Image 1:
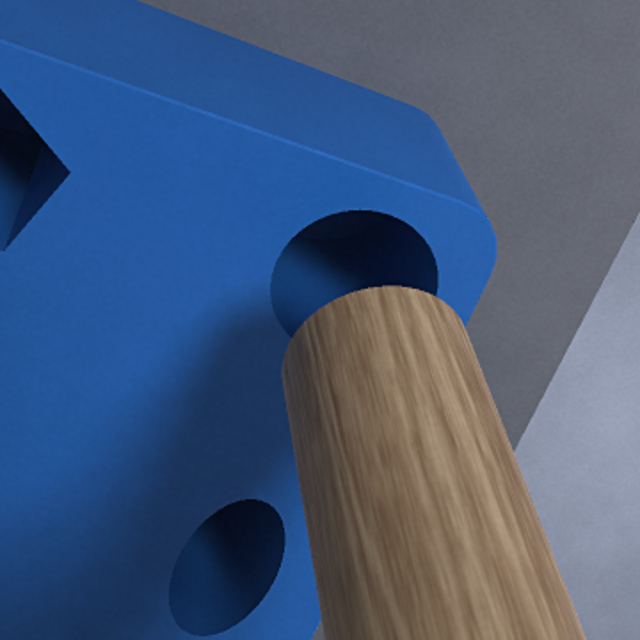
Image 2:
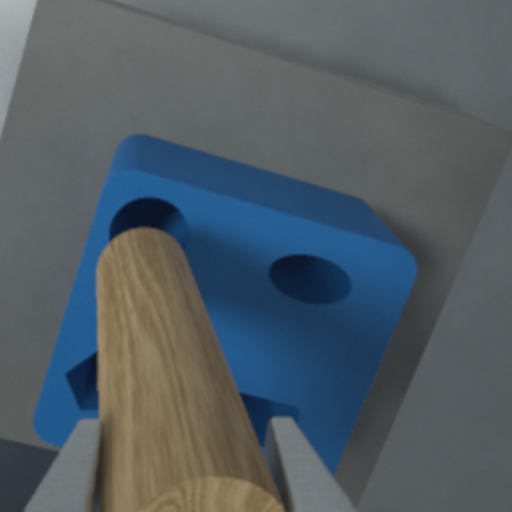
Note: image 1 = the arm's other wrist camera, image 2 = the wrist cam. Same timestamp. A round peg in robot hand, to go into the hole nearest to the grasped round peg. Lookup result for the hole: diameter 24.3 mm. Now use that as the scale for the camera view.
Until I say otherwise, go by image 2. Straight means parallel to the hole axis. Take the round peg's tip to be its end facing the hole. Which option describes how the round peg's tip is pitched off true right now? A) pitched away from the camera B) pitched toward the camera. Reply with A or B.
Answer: A

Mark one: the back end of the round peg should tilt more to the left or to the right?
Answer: left

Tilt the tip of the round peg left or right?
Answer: Right

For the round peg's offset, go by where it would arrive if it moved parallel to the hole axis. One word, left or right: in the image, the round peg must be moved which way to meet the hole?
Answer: right

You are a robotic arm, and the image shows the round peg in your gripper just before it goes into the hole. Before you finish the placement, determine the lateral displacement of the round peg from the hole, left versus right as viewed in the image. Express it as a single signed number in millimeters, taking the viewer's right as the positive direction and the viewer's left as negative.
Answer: -0.9 mm

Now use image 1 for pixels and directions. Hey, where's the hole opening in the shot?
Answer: [356, 286]

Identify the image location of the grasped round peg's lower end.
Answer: [377, 363]

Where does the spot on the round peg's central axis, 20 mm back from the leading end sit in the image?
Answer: [408, 475]

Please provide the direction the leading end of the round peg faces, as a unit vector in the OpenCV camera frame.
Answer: [-0.30, -0.53, 0.79]

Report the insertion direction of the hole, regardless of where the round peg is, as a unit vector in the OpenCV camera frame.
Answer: [-0.27, -0.40, 0.87]

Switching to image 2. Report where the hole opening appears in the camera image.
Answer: [149, 234]

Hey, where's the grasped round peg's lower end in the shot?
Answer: [142, 271]

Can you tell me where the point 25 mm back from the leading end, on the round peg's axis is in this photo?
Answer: [151, 318]

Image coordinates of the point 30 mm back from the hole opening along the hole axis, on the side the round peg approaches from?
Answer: [144, 284]

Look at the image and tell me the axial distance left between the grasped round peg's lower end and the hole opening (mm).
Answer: 22.9

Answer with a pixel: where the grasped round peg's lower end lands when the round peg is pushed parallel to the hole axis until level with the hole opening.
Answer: [146, 235]

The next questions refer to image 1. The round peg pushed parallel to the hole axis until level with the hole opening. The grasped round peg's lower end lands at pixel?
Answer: [356, 281]
